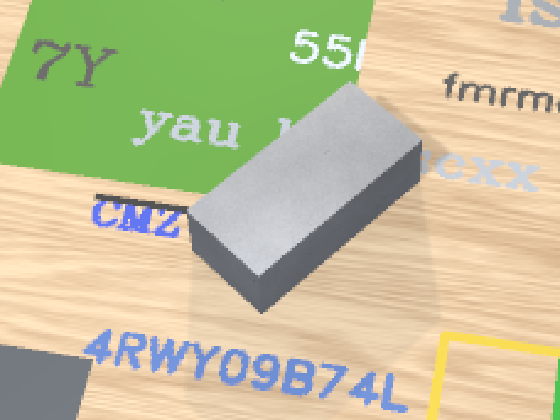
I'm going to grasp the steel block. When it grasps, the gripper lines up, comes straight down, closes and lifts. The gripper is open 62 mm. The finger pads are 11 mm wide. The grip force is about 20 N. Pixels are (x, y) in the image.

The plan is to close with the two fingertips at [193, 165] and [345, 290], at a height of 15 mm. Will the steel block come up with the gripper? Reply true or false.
true
